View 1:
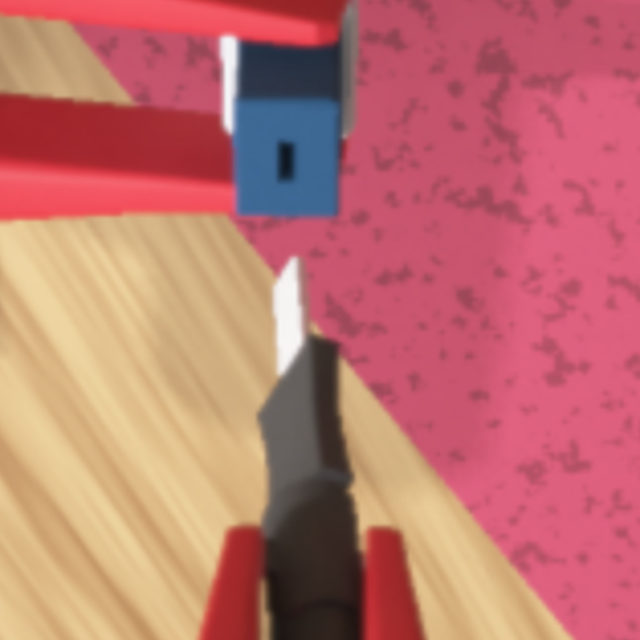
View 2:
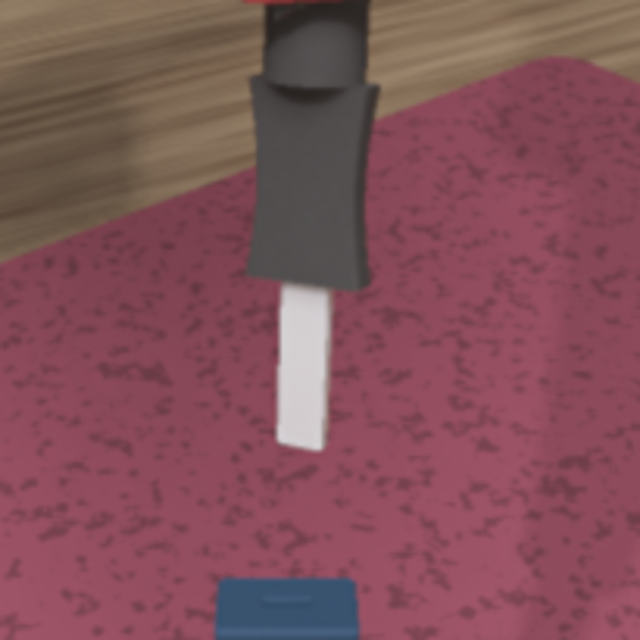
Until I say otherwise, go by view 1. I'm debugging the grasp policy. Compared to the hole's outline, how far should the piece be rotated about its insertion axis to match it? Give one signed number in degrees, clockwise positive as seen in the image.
-26°
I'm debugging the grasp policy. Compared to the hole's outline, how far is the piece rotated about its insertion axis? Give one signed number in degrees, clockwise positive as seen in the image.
26°
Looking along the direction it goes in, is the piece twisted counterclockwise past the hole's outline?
No.
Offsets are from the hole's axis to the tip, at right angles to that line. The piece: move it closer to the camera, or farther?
Closer
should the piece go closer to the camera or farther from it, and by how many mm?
closer to the camera, 1.2 mm
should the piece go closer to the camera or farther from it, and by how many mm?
closer to the camera, 1.2 mm
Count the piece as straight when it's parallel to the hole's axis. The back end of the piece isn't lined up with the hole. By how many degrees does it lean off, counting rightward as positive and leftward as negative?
+4°
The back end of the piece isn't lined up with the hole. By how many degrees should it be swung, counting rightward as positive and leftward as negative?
-4°
